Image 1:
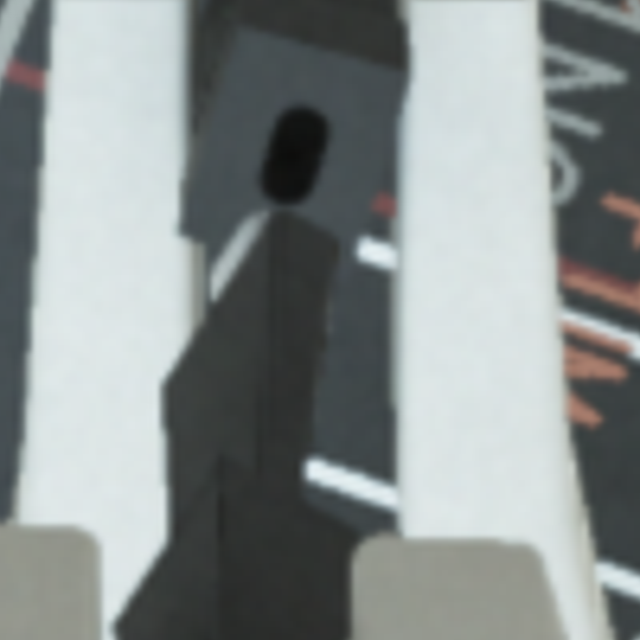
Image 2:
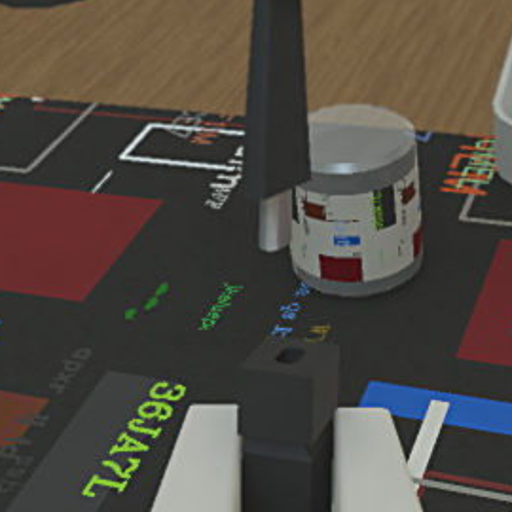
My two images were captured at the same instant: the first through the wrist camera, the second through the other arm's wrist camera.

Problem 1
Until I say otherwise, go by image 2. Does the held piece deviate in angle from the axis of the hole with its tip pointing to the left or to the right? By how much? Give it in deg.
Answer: 1 degree right

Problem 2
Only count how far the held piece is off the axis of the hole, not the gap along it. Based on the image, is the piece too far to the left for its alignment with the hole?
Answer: Yes

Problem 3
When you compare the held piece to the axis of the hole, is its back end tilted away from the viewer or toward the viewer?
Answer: toward

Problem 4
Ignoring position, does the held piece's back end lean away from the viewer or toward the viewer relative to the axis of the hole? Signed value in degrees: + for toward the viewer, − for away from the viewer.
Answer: 3

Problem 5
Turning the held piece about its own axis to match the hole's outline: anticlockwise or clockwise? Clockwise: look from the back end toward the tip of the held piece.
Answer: anticlockwise

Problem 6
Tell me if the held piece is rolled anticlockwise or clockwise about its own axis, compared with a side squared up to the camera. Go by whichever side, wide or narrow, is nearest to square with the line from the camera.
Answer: clockwise

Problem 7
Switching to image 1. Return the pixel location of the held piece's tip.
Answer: (252, 256)

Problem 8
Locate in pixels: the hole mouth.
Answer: (294, 156)

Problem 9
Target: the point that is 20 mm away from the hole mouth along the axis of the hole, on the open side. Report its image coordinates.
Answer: (295, 340)

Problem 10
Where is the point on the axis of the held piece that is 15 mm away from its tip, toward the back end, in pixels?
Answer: (243, 425)

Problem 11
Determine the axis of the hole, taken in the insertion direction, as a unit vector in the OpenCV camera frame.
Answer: [0.02, -0.18, 0.98]

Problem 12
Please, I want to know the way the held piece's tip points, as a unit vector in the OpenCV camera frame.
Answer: [0.03, -0.22, 0.97]

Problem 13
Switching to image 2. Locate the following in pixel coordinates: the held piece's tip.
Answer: (275, 244)

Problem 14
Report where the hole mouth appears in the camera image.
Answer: (290, 355)

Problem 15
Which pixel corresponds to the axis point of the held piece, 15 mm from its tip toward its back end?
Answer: (276, 96)

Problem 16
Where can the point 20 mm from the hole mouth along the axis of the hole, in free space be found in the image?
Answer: (295, 160)

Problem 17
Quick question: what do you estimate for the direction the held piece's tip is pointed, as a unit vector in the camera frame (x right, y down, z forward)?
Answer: [-0.01, 0.98, 0.20]

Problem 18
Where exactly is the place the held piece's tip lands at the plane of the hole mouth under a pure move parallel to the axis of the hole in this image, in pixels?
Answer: (273, 355)

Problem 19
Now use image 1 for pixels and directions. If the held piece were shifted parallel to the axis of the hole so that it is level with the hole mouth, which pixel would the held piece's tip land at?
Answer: (254, 155)
